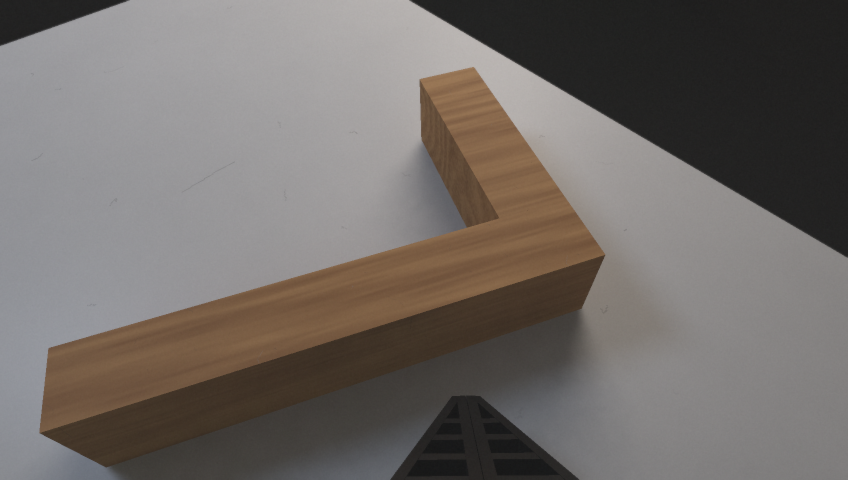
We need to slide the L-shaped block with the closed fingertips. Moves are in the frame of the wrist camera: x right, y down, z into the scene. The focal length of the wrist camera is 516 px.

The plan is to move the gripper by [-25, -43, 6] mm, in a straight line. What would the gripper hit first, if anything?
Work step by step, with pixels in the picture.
Path of the gripper's tip: [466, 415] to [386, 273]
Height above the table: 15 mm to 37 mm
After 26 mm, a finger hits the L-shaped block at [409, 321].
Answer: The L-shaped block

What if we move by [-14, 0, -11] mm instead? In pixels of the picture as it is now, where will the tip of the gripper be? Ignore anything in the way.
[419, 428]
